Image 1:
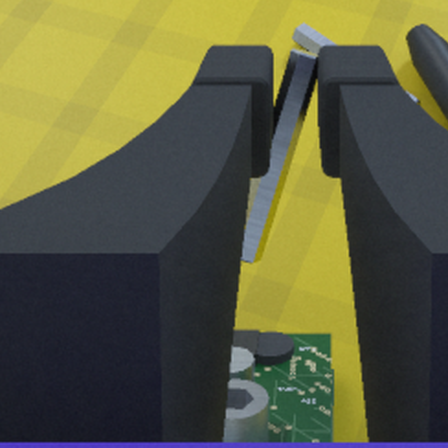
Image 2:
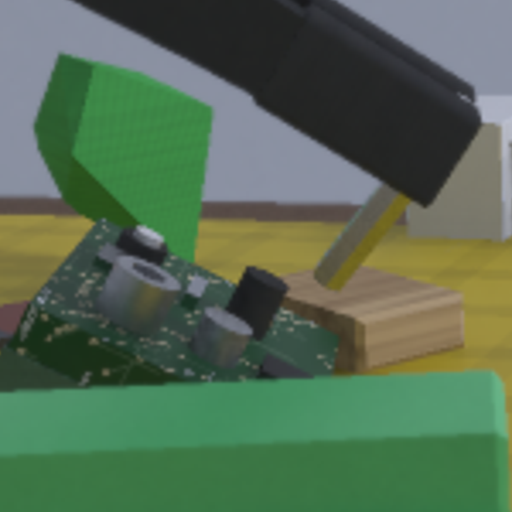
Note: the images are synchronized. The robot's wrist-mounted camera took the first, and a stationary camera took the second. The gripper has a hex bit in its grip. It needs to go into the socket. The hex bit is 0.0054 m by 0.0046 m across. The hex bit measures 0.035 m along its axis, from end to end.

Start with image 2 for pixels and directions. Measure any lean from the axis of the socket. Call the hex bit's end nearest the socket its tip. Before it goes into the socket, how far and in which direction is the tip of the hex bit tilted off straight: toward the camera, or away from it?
17° away from the camera
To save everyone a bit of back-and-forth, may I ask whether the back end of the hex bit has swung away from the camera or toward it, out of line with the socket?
Toward
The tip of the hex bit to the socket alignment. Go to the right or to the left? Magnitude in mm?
22.7 mm left
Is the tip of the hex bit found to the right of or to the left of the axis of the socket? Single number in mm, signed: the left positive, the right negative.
-22.7
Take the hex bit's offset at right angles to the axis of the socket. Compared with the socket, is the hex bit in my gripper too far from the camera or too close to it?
It's too far from the camera.
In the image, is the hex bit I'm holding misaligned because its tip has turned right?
No
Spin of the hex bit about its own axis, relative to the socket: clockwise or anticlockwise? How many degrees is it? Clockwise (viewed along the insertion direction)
2° anticlockwise
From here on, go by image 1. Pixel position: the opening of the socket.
(234, 398)
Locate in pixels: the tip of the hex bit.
(244, 257)
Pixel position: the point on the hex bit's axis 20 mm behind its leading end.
(280, 140)
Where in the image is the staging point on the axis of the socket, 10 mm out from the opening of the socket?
(233, 334)
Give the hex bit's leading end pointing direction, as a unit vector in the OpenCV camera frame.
[-0.29, 0.95, 0.08]
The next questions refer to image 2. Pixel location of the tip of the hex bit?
(326, 279)
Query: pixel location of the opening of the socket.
(148, 272)
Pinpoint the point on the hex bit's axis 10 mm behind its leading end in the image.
(365, 231)
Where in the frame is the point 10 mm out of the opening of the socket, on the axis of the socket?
(179, 211)
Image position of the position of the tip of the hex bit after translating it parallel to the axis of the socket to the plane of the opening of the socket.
(293, 343)
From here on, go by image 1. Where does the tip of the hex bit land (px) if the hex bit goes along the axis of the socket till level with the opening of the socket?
(245, 317)
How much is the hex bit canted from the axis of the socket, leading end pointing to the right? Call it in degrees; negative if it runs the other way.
-18
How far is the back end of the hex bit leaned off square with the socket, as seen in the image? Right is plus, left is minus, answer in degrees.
18°
